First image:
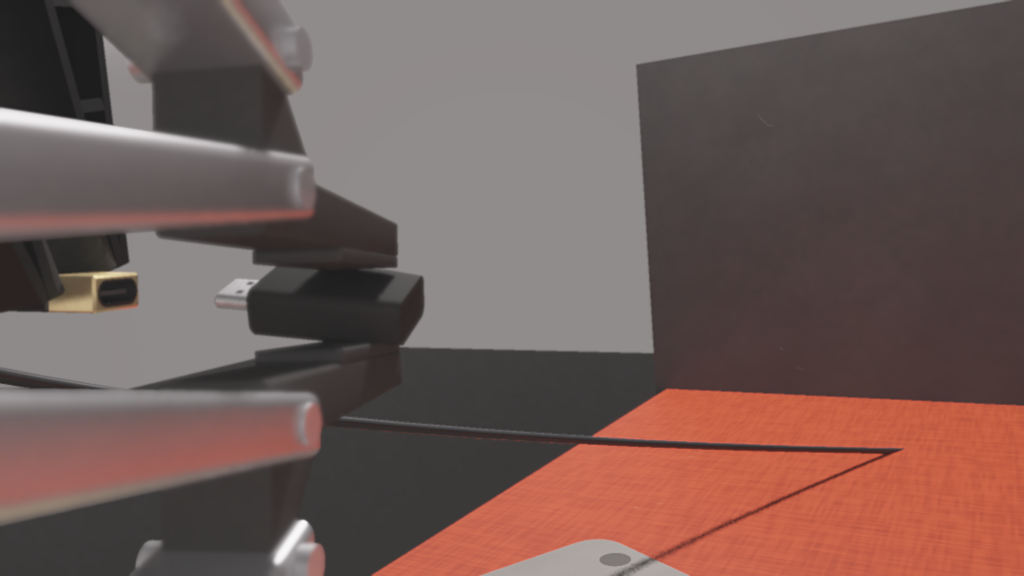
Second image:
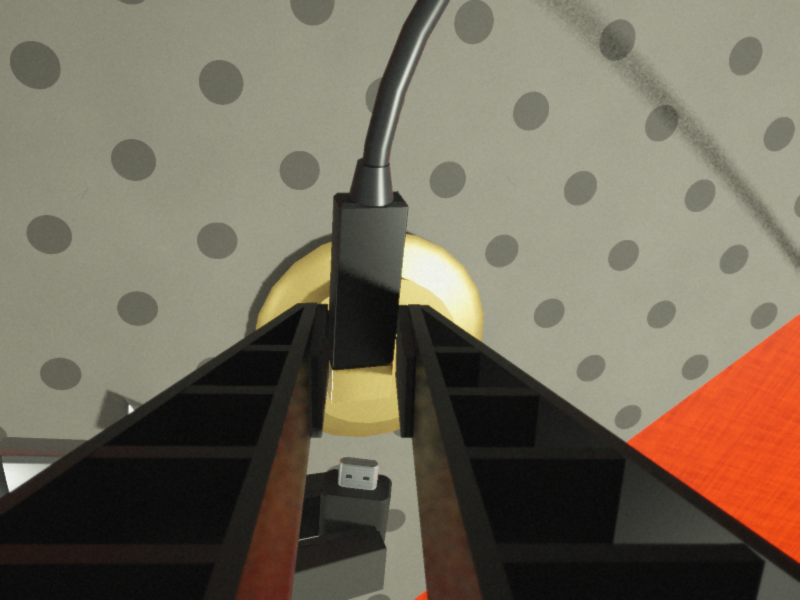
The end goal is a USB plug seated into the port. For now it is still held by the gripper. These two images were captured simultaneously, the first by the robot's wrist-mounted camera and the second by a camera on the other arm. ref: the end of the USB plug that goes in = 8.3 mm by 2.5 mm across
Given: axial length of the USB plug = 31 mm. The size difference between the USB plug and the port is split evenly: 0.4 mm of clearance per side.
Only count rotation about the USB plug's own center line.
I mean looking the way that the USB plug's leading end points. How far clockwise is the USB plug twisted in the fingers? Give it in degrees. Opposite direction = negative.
-23
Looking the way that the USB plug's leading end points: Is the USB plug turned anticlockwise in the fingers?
Yes
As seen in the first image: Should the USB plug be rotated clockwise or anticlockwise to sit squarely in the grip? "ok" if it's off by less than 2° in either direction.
Clockwise
